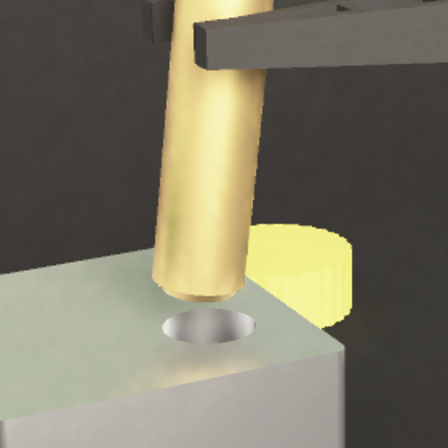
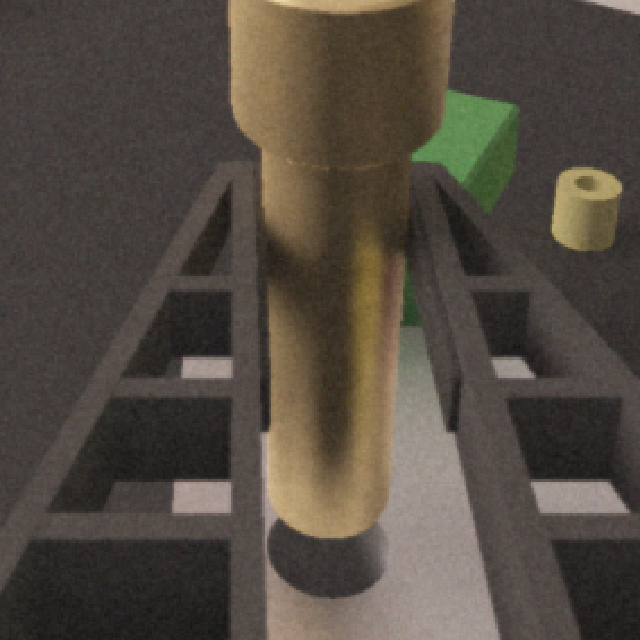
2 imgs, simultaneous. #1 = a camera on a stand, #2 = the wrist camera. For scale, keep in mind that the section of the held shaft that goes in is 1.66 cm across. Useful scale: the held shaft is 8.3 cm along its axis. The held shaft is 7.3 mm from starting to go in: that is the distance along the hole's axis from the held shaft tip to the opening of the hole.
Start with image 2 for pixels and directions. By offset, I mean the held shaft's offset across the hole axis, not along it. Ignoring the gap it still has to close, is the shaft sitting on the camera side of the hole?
No

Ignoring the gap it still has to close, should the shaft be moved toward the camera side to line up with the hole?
Yes
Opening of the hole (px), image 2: [328, 546]
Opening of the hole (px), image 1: [209, 325]
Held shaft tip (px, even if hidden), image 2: [327, 494]
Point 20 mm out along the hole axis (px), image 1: [205, 220]
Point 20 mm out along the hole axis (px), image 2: [333, 433]
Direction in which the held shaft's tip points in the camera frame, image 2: [0.02, 0.86, 0.51]
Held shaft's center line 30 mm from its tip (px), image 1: [212, 126]
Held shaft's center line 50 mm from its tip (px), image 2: [335, 208]

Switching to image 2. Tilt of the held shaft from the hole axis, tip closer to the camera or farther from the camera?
Farther

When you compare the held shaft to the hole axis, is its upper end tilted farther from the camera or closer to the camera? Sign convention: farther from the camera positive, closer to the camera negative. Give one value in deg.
-7
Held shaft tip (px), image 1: [197, 290]
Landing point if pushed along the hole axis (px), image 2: [326, 534]
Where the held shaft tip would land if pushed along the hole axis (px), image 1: [198, 328]

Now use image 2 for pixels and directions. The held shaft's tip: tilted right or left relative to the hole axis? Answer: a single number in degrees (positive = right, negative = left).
1

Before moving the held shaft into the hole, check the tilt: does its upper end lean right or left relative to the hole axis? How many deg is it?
Left, 1°

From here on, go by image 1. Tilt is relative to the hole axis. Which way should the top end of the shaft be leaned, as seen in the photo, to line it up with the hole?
Left

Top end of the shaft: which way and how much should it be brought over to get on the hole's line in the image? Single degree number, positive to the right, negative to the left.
-7°
